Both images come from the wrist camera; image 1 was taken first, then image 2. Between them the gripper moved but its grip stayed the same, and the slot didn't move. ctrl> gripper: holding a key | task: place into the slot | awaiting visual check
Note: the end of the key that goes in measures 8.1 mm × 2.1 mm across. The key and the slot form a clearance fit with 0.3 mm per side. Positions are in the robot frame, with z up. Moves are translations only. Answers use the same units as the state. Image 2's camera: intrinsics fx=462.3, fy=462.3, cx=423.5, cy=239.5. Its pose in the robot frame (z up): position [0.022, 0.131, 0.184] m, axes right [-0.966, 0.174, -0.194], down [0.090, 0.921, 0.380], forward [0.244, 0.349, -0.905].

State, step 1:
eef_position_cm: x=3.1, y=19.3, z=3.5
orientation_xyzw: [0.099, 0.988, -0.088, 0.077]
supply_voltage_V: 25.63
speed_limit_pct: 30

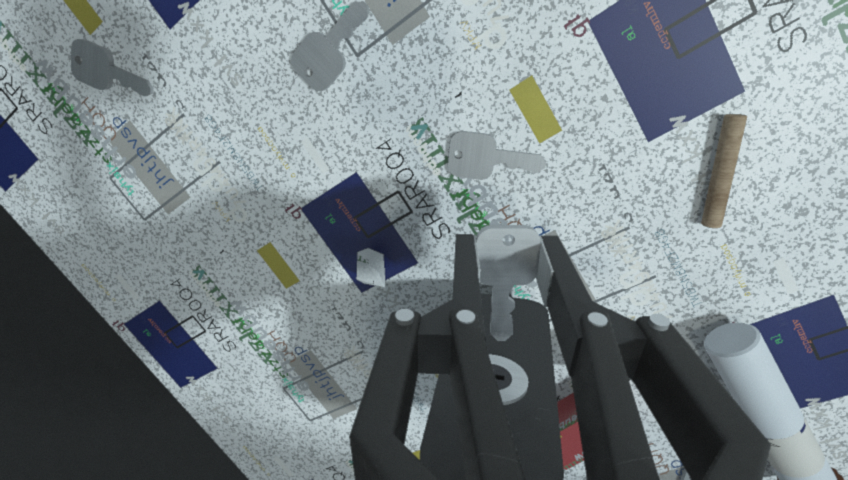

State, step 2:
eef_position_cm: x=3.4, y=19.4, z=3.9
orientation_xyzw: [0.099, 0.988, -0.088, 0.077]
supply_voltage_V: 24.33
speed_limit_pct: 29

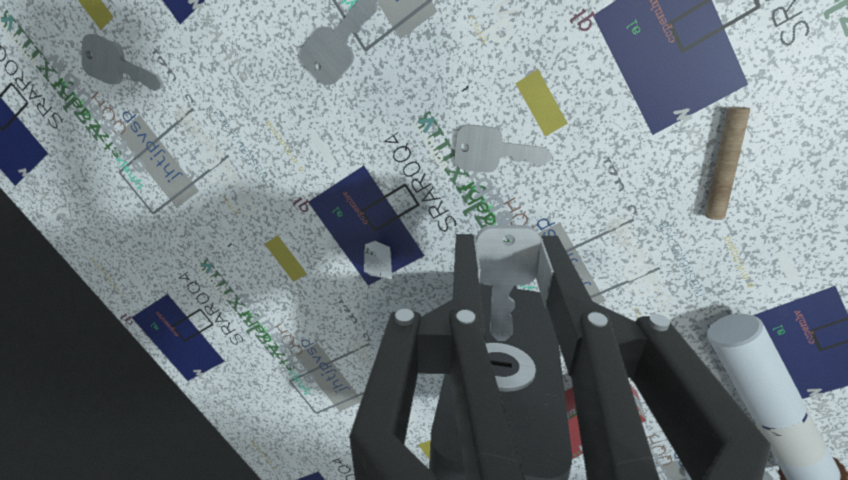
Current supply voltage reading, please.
24.33 V

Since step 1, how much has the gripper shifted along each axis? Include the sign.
x=0.3, y=0.1, z=0.4
